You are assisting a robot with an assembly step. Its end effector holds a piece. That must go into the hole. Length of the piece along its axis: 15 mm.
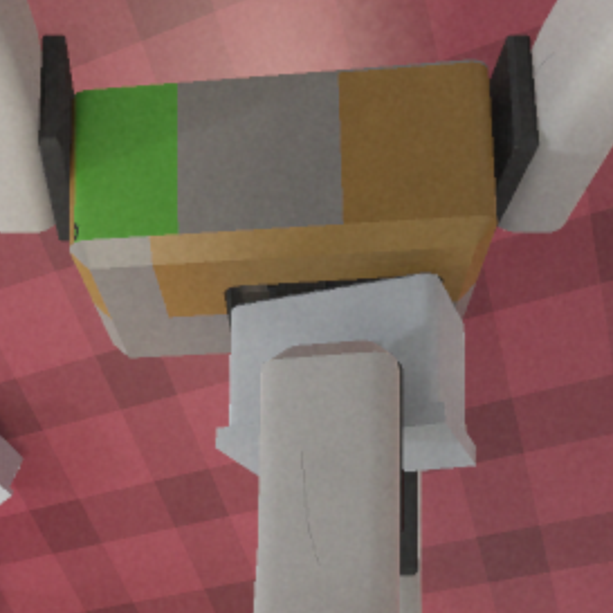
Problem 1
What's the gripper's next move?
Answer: Tilt the piece's tail end 2.1 degrees to the right, pivoting on its leading end. Turn it 19.2 degrees clockwise, as seen from its tail end. Move the piece 1.8 mm to the left. Then push it straight in.

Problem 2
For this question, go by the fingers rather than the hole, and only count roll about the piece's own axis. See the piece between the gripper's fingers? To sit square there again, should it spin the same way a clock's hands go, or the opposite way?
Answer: It should spin the same way as a clock's hands, by 9.5°.

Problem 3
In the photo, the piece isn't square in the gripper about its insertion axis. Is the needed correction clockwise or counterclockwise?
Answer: Clockwise

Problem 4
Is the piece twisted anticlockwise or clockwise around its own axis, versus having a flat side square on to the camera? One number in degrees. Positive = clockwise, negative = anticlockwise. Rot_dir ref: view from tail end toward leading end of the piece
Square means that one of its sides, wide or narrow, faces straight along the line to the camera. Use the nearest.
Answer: -17.0
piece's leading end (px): (349, 316)
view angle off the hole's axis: 66.8 degrees

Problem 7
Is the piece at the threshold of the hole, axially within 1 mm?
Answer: yes
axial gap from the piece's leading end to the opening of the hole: 0.6 mm
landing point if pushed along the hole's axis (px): (348, 310)
